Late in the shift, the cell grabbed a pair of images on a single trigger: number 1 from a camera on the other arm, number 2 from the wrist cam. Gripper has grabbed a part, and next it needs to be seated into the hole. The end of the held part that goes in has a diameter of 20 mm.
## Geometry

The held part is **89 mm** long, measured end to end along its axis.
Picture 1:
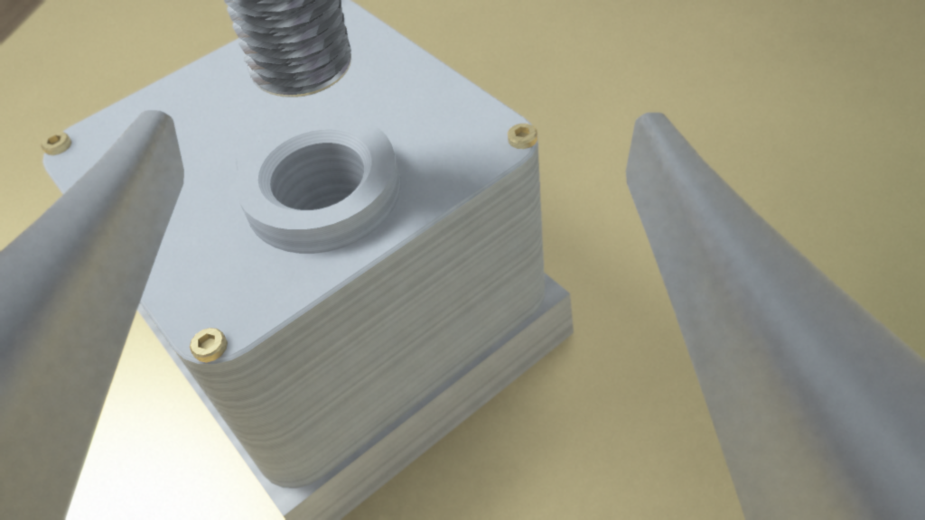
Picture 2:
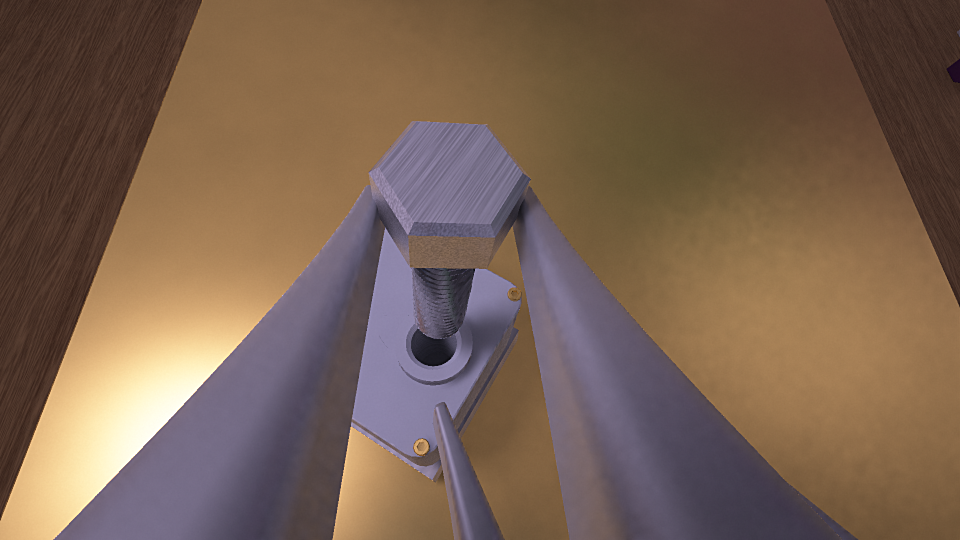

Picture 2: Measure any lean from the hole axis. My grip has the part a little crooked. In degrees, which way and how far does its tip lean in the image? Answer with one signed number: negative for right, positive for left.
3°

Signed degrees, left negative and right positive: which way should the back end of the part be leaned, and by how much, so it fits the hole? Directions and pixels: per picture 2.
-3°

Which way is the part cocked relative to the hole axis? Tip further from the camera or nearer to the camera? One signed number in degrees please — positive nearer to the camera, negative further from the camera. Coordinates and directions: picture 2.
-1

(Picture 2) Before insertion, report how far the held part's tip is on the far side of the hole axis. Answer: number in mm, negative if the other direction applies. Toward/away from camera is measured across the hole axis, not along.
2.3

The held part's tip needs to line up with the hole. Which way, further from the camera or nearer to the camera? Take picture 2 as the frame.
nearer

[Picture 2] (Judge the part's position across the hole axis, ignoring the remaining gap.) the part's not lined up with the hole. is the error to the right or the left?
to the right

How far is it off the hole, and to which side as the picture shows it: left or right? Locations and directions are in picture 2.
3.2 mm to the right

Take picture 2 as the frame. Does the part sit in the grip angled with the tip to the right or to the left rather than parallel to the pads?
left
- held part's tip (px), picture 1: (301, 65)
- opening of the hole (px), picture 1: (314, 168)
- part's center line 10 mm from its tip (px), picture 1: (289, 20)
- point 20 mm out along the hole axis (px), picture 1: (288, 94)
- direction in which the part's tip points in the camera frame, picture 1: [0.06, 0.61, 0.79]
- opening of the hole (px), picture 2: (433, 342)
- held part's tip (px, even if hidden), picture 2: (439, 315)
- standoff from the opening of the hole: 25.2 mm
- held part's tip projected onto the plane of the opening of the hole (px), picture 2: (440, 336)
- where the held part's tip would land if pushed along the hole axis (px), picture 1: (332, 162)

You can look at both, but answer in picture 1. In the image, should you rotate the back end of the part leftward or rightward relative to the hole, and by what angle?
Leftward, 2°
